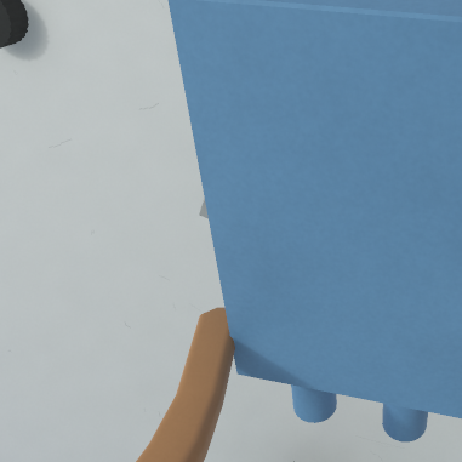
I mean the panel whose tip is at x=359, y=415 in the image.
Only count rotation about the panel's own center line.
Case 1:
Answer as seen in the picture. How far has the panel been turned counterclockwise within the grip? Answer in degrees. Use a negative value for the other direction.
-14
